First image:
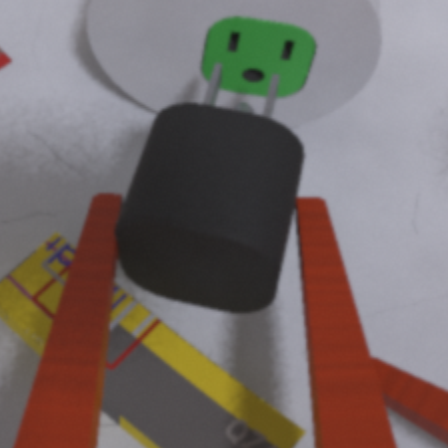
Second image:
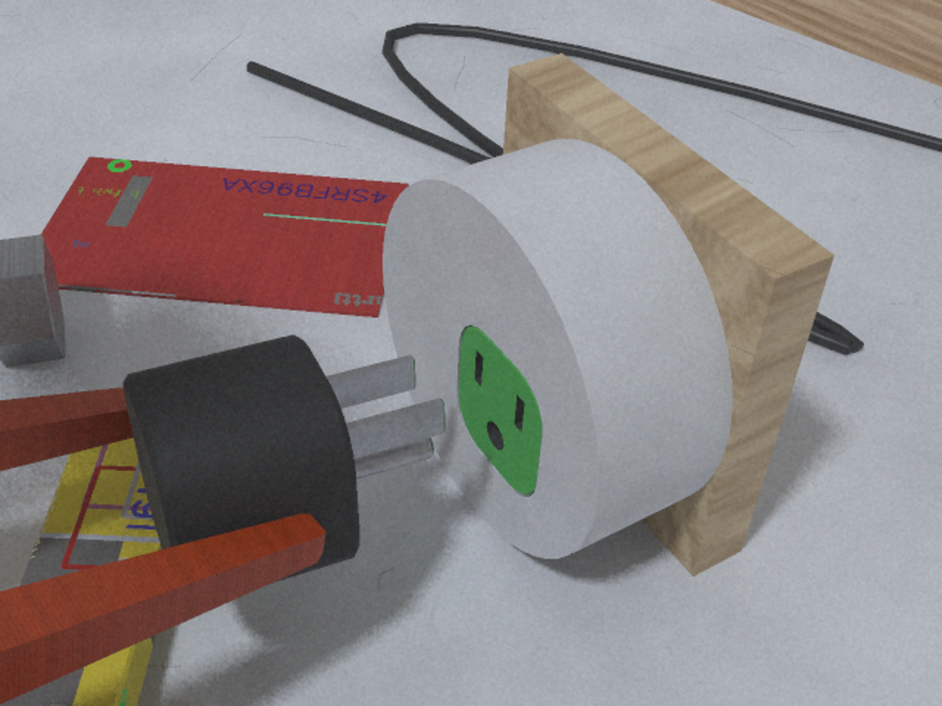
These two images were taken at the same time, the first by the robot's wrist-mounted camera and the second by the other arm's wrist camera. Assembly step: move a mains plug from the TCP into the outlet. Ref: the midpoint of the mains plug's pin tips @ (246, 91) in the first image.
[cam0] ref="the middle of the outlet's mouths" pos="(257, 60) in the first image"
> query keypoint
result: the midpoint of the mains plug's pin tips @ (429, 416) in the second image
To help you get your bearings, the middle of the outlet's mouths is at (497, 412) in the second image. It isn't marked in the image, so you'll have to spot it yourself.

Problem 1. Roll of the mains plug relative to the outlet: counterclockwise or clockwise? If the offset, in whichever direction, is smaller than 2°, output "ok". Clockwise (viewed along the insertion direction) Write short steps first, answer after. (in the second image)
Across its tip, its midline runs from (428, 378) to (430, 453)
Matched to the outlet, that would run from (430, 381) to (428, 450)
So it's rolled about 6° counterclockwise
Answer: counterclockwise
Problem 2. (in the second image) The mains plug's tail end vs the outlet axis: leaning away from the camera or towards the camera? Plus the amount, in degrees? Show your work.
If it were straight, the mains plug would be seen about 69° from end-on
It's seen about 73° from end-on
Its tail end leans 73 - 69 = 4° away from the camera, so its tip points towards the camera
Answer: away, 4°
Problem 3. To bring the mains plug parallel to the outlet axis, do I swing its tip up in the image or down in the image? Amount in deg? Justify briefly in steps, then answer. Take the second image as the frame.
Tip at (429, 416)
30 mm back along its center line: (254, 464)
If it were straight, that would be at (264, 483)
The difference has a component of 21.5 px up in the image
At about 6.33 px/mm, that's 21.5 / 6.33 = 3.4 mm
Its tail end leans asin(3.4 / 30) = 7° that way, so its tip points down in the image
Answer: up, 7°
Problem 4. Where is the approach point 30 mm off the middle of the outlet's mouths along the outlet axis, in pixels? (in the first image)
(247, 166)
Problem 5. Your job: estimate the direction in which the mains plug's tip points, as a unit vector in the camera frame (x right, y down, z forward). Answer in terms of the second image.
[0.91, -0.24, 0.33]
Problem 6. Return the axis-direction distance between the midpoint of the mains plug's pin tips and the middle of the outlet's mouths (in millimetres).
12.3 mm
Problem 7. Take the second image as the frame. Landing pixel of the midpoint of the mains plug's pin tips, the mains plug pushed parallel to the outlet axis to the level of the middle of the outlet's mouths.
(491, 391)
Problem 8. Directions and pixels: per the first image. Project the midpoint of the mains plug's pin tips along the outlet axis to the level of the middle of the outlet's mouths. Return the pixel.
(249, 50)
